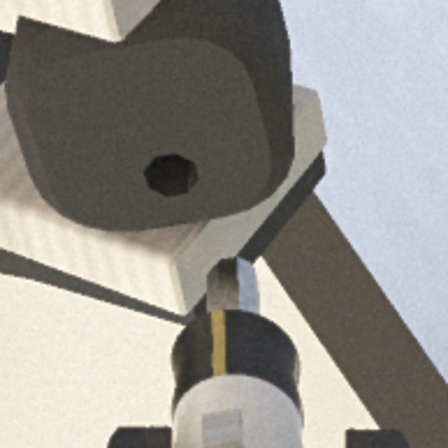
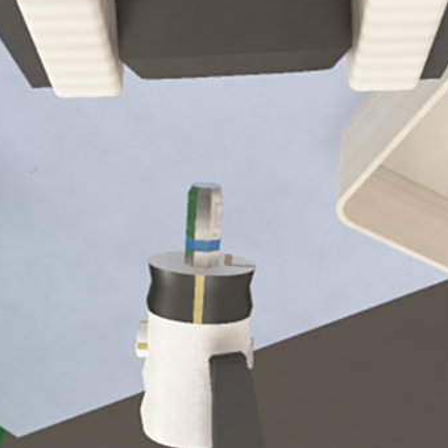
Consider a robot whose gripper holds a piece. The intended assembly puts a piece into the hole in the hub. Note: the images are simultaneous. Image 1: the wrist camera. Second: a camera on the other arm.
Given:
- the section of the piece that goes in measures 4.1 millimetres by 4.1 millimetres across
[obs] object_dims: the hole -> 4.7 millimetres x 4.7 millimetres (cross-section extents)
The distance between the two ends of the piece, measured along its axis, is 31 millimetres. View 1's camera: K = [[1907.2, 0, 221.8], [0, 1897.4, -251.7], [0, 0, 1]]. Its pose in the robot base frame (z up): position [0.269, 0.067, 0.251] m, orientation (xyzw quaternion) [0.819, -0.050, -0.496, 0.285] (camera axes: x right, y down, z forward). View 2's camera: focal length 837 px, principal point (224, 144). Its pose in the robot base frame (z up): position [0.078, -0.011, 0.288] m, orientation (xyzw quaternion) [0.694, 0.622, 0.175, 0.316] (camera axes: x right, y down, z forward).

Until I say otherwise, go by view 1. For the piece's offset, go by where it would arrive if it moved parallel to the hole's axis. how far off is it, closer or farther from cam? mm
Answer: closer, 1.2 mm
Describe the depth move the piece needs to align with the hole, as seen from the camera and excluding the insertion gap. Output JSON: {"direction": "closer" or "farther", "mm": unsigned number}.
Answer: {"direction": "farther", "mm": 1.2}
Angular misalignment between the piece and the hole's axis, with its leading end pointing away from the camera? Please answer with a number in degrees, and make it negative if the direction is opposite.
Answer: -6
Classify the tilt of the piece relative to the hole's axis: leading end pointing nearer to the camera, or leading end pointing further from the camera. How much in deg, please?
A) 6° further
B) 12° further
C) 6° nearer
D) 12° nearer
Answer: C
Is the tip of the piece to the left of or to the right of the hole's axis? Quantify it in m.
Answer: 0.0055 m right
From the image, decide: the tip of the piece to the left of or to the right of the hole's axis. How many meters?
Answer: 0.0055 m right
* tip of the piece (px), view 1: (232, 271)
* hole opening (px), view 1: (171, 175)
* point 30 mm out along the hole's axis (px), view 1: (157, 431)
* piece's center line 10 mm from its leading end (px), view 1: (236, 368)
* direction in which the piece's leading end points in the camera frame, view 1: [-0.03, -0.54, 0.84]
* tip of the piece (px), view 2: (206, 185)
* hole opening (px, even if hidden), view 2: (196, 73)
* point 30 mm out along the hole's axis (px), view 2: (211, 334)
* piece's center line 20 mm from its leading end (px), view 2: (197, 344)
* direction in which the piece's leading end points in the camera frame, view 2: [0.06, -0.99, -0.14]
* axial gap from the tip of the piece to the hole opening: 0.0135 m
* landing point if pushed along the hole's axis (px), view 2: (199, 71)
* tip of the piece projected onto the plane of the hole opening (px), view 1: (233, 166)
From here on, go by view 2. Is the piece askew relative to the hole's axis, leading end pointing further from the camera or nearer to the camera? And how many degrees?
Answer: 1° nearer
